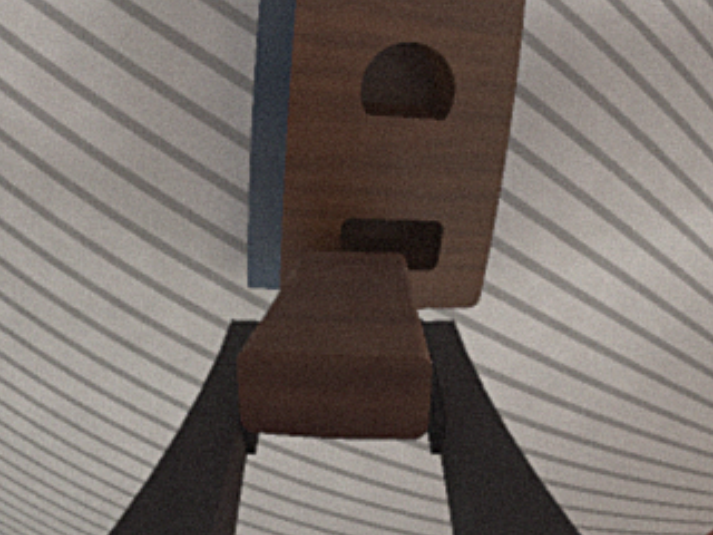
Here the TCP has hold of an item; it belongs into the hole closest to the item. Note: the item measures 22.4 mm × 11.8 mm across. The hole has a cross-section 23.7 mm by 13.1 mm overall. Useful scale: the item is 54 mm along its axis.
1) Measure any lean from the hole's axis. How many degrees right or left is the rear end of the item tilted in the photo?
4.0° left.

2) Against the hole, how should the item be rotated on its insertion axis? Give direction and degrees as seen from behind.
Clockwise 3.9°

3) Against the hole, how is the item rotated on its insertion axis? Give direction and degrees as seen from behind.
Anticlockwise 3.9°

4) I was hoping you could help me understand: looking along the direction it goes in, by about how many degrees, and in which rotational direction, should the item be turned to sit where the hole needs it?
3.9° clockwise

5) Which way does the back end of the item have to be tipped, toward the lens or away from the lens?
Away from the lens

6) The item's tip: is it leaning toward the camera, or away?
away

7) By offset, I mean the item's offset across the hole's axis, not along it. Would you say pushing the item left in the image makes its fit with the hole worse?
Yes

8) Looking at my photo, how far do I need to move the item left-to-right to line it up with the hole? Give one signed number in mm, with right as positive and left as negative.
+10 mm

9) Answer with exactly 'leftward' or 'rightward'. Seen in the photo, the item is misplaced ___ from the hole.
leftward

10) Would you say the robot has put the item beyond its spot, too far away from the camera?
Yes
